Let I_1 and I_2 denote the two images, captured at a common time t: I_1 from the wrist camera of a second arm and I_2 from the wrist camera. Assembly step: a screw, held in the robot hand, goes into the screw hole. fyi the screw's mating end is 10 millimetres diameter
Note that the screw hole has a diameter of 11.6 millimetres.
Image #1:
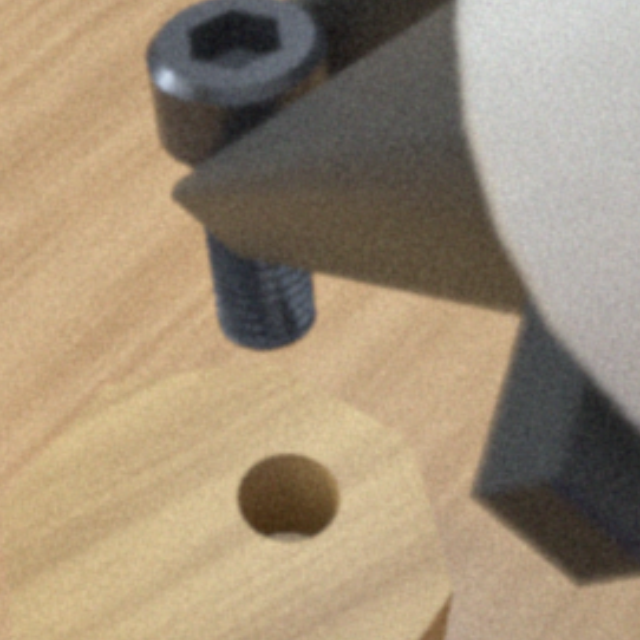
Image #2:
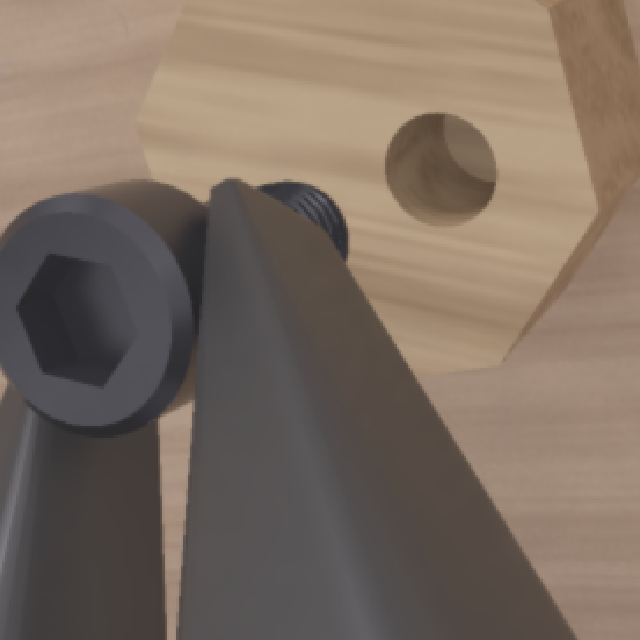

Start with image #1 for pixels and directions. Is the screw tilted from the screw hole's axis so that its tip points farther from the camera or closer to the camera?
closer
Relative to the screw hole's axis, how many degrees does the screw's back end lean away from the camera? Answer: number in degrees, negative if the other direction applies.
7
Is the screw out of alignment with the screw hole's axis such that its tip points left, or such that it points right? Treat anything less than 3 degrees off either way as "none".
right
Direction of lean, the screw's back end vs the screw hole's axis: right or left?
left
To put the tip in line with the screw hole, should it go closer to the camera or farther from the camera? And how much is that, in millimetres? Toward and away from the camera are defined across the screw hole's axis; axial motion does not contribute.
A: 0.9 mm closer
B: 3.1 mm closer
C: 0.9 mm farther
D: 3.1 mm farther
A
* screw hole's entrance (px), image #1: [288, 497]
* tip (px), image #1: [267, 317]
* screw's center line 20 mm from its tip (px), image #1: [248, 161]
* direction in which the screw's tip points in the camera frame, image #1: [0.11, 0.75, 0.66]
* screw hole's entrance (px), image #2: [439, 170]
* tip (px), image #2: [295, 239]
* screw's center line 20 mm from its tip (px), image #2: [179, 282]
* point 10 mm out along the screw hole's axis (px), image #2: [403, 197]
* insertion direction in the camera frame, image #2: [0.48, -0.35, 0.80]
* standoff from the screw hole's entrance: 31.1 mm
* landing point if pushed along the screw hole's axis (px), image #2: [428, 148]
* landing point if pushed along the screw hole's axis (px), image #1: [267, 489]
